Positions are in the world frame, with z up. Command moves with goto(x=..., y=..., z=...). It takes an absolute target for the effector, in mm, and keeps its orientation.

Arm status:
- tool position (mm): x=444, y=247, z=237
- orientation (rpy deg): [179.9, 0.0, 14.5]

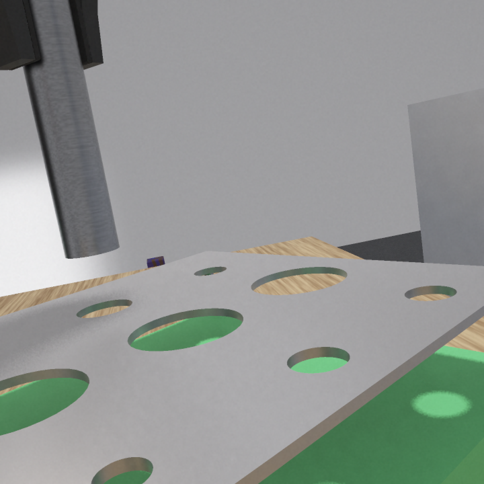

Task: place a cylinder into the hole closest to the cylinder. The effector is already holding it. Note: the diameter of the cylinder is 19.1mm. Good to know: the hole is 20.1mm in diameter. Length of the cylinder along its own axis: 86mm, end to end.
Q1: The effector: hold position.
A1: goto(x=444, y=247, z=237)

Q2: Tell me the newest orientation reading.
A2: [179.9, 0.0, 14.5]
